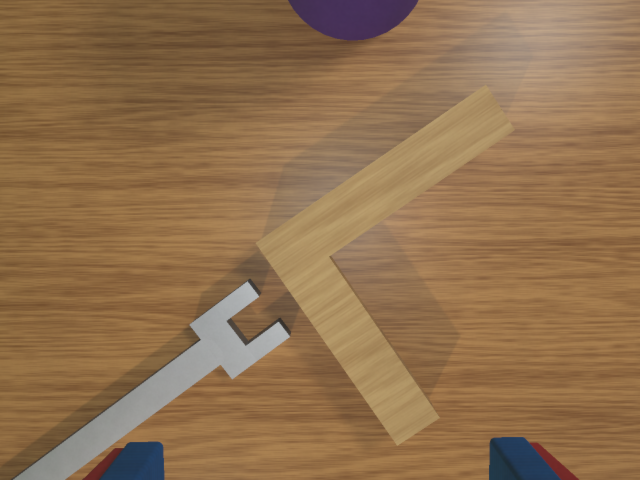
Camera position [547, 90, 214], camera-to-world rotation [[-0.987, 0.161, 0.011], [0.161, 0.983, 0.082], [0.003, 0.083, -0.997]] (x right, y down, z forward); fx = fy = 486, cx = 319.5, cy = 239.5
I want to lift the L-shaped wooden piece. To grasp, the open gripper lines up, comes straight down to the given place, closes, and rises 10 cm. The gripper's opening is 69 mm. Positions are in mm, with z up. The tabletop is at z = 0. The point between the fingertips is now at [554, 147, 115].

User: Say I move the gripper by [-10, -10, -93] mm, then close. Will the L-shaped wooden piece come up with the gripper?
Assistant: No
